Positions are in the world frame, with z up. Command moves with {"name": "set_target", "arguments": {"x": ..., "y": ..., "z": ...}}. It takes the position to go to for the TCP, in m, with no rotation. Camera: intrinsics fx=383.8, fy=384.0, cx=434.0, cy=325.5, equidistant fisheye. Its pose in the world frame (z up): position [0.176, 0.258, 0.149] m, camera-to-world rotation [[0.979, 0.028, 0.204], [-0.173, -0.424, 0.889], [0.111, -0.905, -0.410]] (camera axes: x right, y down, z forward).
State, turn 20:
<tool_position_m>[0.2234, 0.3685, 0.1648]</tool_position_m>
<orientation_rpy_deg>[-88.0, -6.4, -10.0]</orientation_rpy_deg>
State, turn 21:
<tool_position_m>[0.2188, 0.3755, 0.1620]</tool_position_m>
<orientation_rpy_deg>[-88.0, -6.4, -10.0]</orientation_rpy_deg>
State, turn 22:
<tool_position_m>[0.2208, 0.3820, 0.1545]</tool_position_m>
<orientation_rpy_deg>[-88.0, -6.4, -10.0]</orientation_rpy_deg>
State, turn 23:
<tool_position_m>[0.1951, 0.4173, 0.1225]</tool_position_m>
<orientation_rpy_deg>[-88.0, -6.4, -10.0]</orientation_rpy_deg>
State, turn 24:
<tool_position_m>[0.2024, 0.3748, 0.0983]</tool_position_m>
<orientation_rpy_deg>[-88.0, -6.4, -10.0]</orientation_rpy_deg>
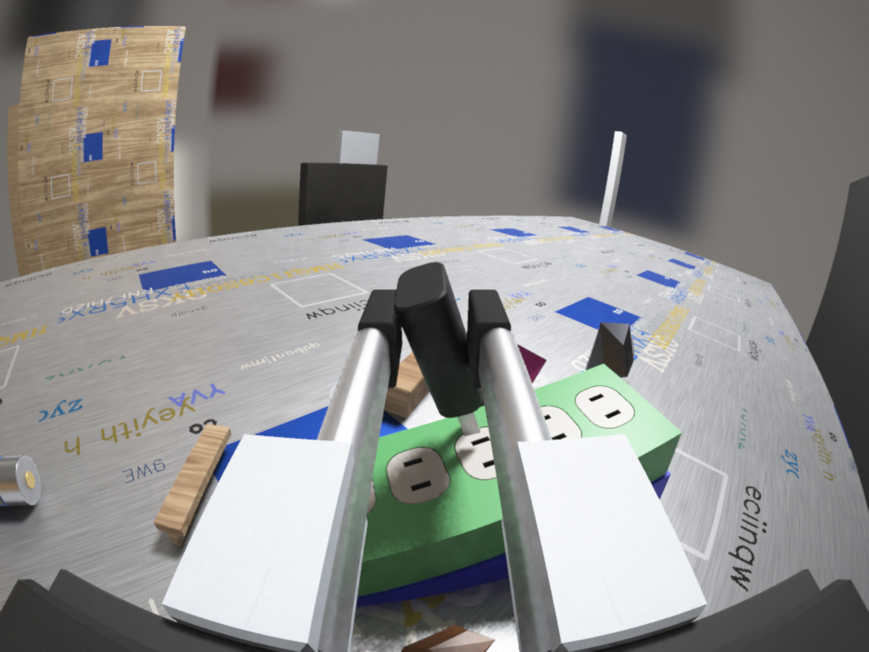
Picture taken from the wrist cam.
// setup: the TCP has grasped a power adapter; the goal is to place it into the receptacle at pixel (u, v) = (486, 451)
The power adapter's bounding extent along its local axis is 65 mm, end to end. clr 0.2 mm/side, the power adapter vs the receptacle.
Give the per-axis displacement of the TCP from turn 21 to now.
[-0.0164, -0.0007, -0.0637]

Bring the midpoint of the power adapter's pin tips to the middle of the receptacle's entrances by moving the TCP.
{"name": "set_target", "arguments": {"x": 0.2060, "y": 0.3621, "z": 0.0936}}

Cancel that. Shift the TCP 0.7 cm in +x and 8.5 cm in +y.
{"name": "set_target", "arguments": {"x": 0.2094, "y": 0.4598, "z": 0.0983}}
